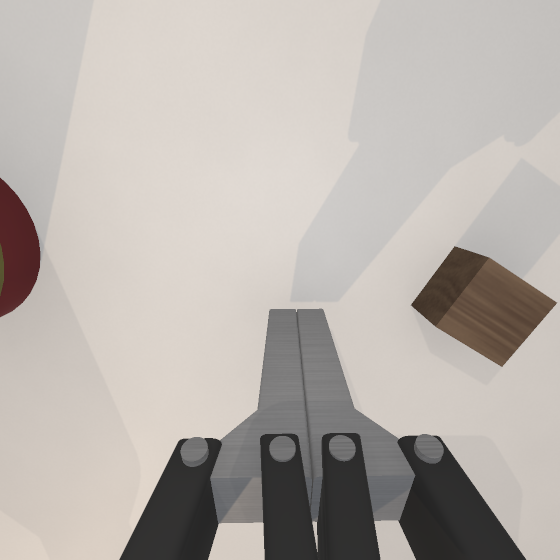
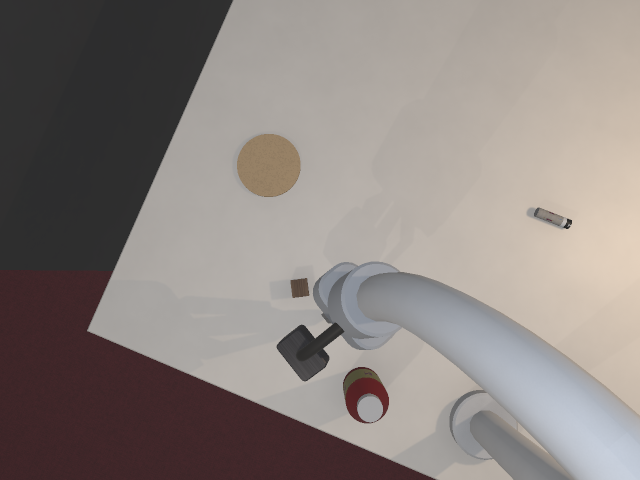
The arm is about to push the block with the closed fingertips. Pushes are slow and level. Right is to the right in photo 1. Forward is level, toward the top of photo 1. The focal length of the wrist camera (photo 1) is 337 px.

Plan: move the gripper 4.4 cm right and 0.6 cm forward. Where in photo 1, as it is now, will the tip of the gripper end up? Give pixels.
(440, 310)

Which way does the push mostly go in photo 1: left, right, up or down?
right

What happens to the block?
It slides along with almost no turn.
